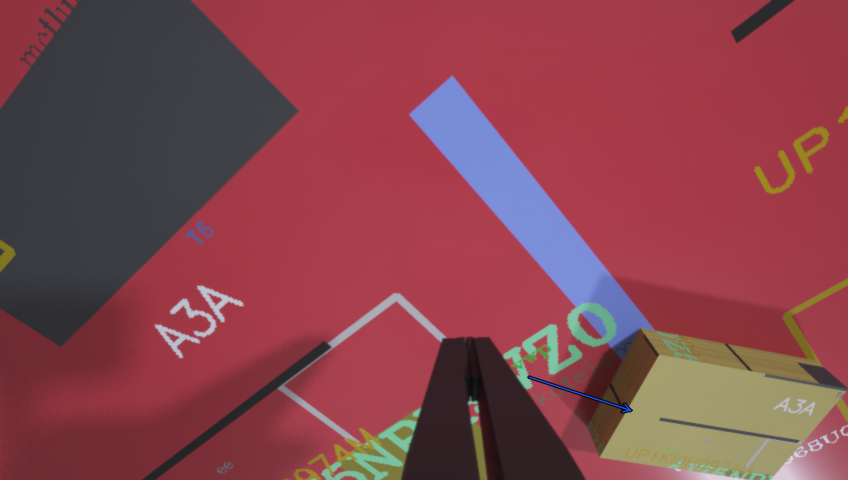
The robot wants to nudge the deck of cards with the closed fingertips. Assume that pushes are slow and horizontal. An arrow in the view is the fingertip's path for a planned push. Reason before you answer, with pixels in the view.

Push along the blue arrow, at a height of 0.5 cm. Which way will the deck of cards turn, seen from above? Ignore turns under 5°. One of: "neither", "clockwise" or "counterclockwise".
Center of mass: (707, 409)
Path: (528, 377) to (630, 410)
Looking along the push, its line passes 1.6 cm right of the center of mass.
Pushing on the right turns it counterclockwise.
Answer: counterclockwise
